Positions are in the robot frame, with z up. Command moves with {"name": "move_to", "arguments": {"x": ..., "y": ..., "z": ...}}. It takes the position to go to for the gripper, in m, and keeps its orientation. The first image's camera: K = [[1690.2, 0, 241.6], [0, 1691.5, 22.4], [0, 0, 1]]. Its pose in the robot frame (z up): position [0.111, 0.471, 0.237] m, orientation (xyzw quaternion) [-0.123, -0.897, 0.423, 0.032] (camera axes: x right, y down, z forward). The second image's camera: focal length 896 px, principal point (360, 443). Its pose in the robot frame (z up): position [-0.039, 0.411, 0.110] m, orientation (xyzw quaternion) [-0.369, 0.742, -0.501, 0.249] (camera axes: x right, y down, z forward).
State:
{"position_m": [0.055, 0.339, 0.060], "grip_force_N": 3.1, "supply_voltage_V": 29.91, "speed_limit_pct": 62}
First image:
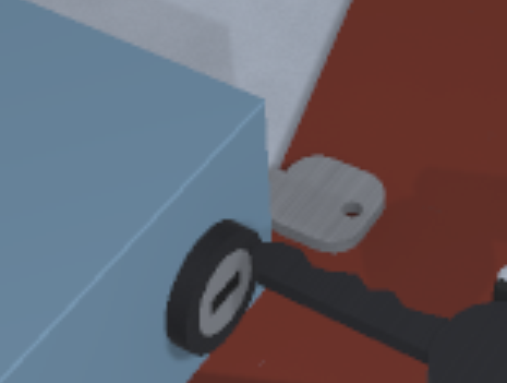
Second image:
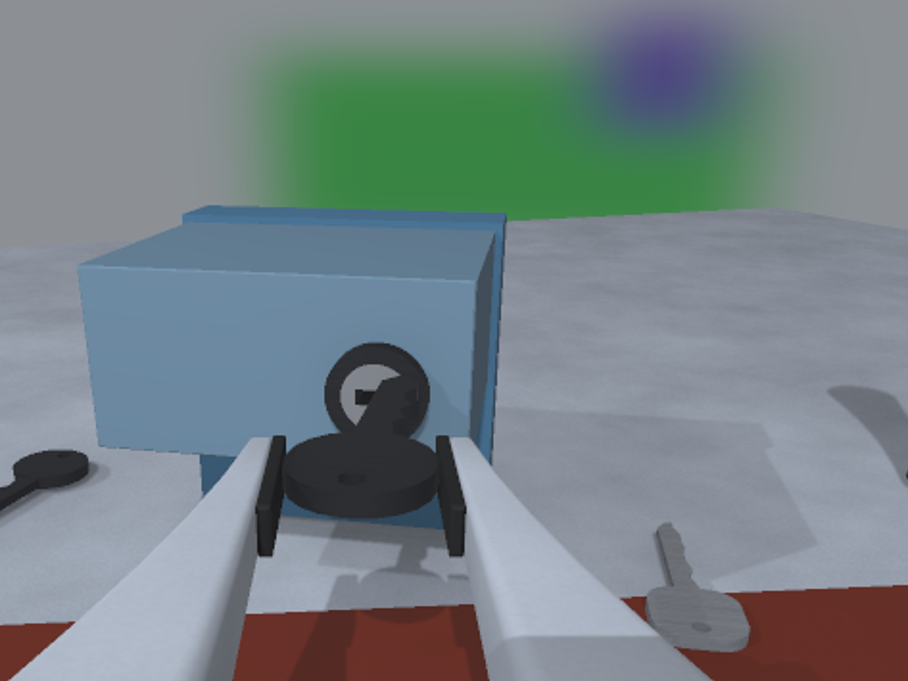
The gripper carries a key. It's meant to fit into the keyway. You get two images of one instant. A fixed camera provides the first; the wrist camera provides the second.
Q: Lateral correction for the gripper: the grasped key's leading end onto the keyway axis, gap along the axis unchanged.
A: {"name": "move_to", "arguments": {"x": 0.059, "y": 0.343, "z": 0.056}}
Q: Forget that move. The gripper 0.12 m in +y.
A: {"name": "move_to", "arguments": {"x": 0.055, "y": 0.459, "z": 0.060}}
